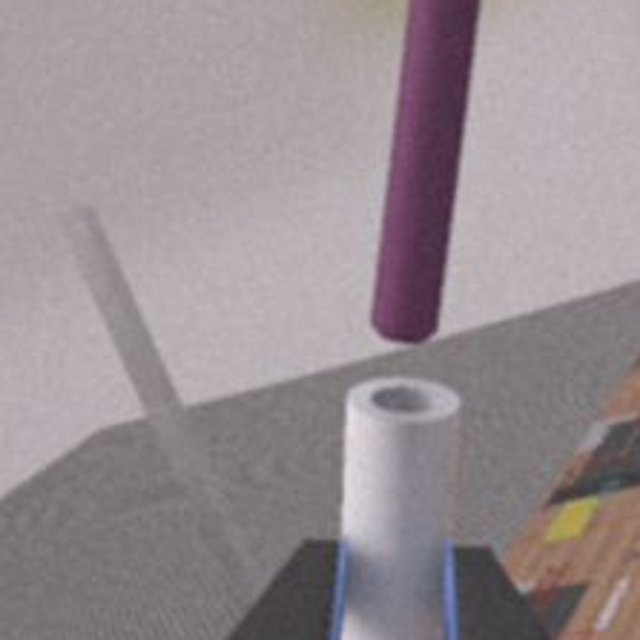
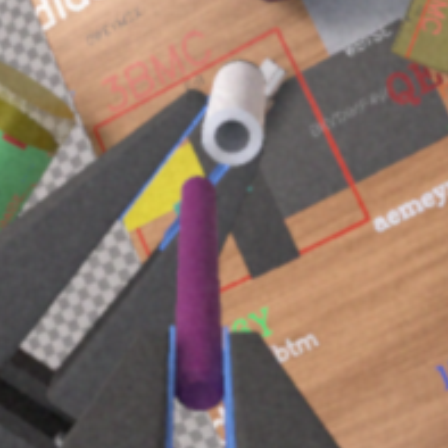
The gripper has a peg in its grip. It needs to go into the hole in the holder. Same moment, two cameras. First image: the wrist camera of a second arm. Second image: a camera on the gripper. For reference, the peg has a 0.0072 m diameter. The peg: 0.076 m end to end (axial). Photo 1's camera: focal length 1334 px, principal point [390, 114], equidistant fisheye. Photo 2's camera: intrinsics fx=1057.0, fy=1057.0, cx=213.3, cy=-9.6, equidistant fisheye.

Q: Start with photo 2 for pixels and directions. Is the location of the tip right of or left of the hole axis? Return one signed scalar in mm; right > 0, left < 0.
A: -4.9

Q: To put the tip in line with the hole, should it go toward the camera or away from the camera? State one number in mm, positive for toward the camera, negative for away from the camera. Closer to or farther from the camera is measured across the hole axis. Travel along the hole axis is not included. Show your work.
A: Photo 2: tip at [198, 189], hole at [232, 136]
Photo 1: tip at [402, 336], hole at [403, 399]
Let g be the gap along the axis, d the offset away from photo 2's camera, and s the offset to the right in photo 2
s ≈ -4.9 mm
In photo 2 it looks 11.8 mm out along the axis: 0.32 g + 0.95 d + 0.03 s = 11.8
In photo 1 it looks 6.6 mm out along the axis: 0.92 g - 0.35 d + 0.18 s = 6.6
Solving: g = 11.4 mm, d = 8.7 mm
Final answer: 8.7

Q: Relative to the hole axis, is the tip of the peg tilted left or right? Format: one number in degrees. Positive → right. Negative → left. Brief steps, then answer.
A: Tip at [198, 189]
50 mm back along its center line: [199, 306]
If it were straight, that would be at [173, 302]
The difference has a component of 26.0 px right
At about 6.24 px/mm, that's 26.0 / 6.24 = 4.2 mm
Its back end leans asin(4.2 / 50) = 5° that way, so its tip points left
Final answer: -5
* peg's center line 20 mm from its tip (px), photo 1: [426, 148]
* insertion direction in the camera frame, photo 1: [-0.04, 0.98, 0.19]
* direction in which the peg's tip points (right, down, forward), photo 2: [-0.02, -0.20, 0.98]
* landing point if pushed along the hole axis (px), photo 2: [202, 170]
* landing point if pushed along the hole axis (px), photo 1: [397, 436]
